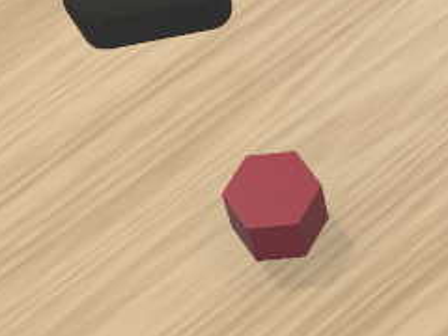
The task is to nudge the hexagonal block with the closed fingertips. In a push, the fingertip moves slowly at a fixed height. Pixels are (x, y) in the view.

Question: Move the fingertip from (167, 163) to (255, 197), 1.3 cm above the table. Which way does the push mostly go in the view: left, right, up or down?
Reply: right

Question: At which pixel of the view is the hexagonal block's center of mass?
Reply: (276, 206)

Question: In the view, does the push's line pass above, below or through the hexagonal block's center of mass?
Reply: Through it

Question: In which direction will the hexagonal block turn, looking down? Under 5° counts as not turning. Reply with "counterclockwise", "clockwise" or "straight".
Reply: straight
